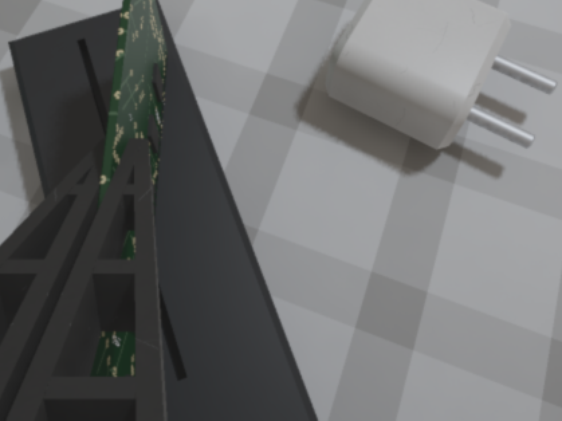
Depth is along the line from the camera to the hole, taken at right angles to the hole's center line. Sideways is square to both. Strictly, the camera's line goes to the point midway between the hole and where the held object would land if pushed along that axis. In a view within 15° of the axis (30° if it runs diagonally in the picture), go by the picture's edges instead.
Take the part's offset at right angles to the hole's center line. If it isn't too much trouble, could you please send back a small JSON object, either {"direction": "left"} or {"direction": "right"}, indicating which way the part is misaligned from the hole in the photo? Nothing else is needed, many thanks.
{"direction": "right"}
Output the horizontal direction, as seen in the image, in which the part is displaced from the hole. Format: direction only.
right
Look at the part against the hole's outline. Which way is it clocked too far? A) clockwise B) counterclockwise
A
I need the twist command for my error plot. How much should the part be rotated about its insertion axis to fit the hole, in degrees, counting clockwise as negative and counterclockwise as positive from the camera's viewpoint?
21°
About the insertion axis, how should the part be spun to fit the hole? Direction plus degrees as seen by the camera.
CCW 21°
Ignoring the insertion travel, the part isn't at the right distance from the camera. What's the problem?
It's too close to the camera.
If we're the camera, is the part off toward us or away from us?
toward us
